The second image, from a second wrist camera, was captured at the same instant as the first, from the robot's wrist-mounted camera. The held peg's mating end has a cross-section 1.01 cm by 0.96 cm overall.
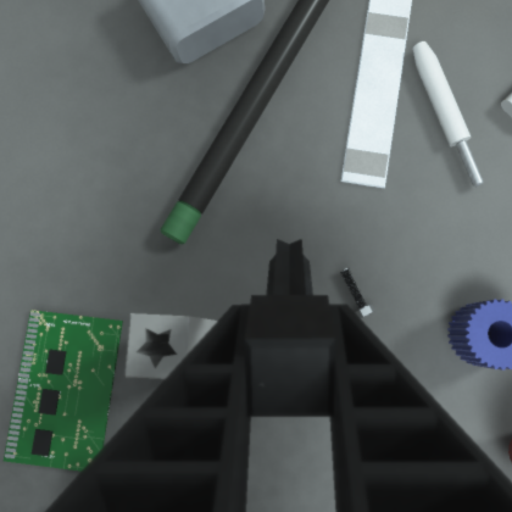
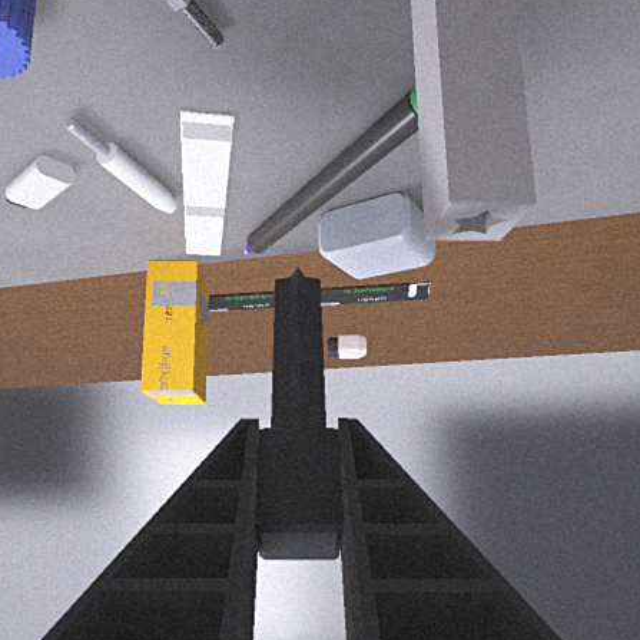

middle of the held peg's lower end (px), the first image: (289, 254)
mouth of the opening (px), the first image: (156, 346)
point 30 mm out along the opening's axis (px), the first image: (121, 350)
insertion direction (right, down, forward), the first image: [0.02, 0.16, 0.99]
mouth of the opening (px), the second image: (477, 223)
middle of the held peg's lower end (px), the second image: (297, 283)
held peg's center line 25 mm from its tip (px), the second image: (298, 372)
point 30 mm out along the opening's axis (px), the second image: (490, 383)
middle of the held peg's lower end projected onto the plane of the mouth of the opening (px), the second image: (297, 269)
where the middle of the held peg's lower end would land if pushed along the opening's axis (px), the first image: (289, 256)
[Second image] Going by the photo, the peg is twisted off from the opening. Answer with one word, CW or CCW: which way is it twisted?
CCW
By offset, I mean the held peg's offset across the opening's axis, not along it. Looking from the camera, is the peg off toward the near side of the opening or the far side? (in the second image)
Far side
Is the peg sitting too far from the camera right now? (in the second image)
Yes
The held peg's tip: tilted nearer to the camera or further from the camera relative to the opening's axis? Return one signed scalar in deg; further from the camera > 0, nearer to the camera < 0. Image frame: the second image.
26.2
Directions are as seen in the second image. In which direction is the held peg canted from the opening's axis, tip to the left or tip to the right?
left
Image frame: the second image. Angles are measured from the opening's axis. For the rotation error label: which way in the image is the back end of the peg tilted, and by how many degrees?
Right, 3.7°
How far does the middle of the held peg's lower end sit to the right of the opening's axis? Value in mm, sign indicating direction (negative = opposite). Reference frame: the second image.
-36.4
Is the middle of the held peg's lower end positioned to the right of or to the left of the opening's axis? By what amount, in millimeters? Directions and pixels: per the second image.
36.4 mm left
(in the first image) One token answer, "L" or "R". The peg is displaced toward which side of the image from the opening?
R
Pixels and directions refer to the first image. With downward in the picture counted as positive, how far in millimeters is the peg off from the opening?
-22.7 mm
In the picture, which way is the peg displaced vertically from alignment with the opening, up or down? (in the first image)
Up
